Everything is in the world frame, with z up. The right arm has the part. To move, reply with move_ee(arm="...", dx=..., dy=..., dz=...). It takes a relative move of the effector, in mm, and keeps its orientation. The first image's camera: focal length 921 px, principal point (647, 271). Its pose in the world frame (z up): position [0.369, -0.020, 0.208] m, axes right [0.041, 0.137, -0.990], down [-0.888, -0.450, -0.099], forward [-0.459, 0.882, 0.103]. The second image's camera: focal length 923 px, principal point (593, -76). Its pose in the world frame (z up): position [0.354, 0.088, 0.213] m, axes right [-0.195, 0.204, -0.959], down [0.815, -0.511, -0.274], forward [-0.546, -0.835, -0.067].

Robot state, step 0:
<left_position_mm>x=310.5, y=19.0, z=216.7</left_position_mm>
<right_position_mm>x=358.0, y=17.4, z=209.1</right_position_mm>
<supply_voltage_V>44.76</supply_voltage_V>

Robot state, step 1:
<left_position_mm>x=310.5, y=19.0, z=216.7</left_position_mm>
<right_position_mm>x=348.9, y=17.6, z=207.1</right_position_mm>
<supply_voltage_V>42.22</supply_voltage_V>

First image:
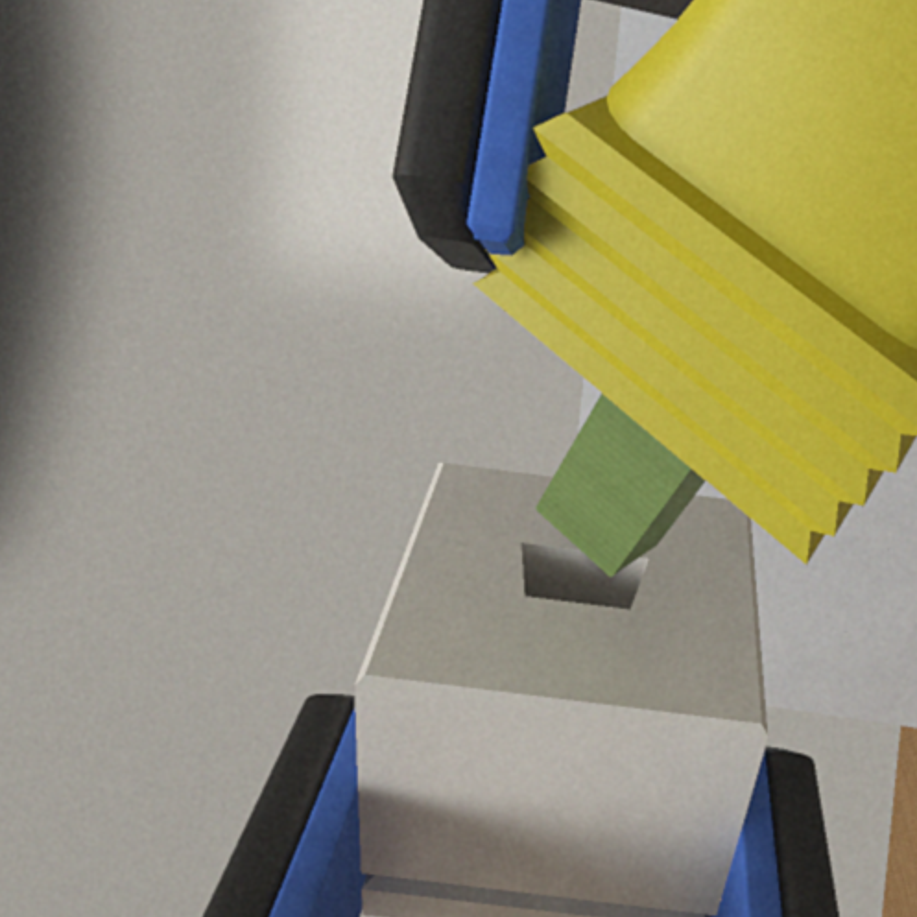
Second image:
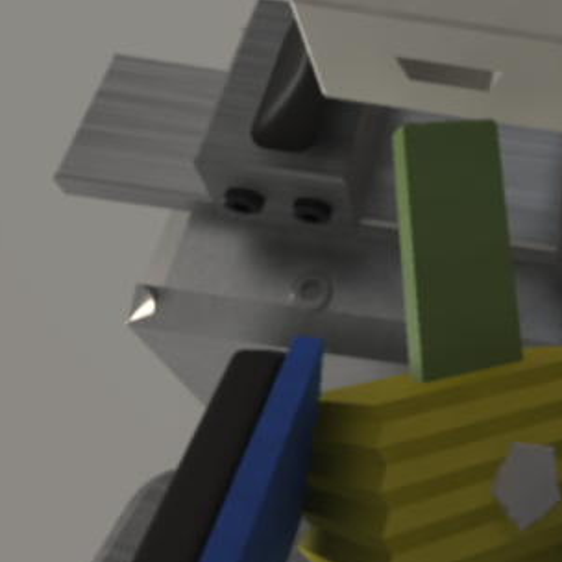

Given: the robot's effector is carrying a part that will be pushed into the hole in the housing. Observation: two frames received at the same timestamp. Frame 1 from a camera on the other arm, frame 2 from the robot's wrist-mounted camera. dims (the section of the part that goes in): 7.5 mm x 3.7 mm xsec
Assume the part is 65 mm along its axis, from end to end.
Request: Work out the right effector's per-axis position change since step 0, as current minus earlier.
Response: x=-9.1, y=0.2, z=-2.0

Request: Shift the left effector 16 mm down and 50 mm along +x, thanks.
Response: move_ee(arm="left", dx=50.0, dy=0.0, dz=-16.0)
